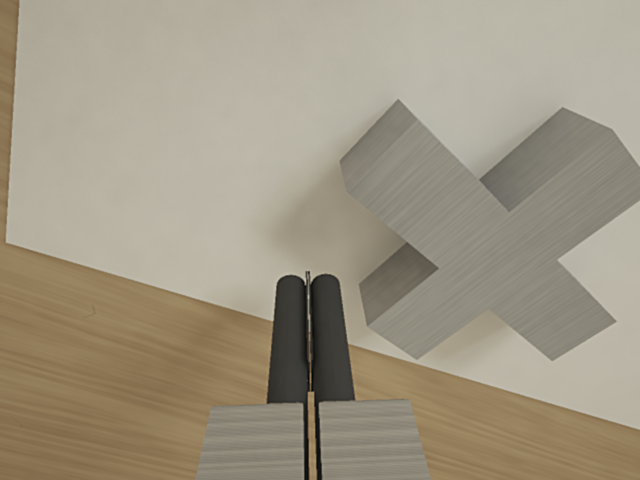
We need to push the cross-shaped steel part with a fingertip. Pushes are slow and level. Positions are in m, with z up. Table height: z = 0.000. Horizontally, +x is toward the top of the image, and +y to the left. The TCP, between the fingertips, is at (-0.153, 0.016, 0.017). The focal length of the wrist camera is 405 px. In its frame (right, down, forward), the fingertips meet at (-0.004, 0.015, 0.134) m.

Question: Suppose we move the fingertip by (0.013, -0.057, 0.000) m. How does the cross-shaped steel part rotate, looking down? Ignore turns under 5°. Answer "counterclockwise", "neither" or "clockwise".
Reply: neither

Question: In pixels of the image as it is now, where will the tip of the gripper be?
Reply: (486, 250)

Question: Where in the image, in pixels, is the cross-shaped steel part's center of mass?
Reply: (483, 244)

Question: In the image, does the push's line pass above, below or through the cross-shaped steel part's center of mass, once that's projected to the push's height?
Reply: Through it

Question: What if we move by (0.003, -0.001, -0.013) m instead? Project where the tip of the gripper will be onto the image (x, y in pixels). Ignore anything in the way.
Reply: (309, 256)
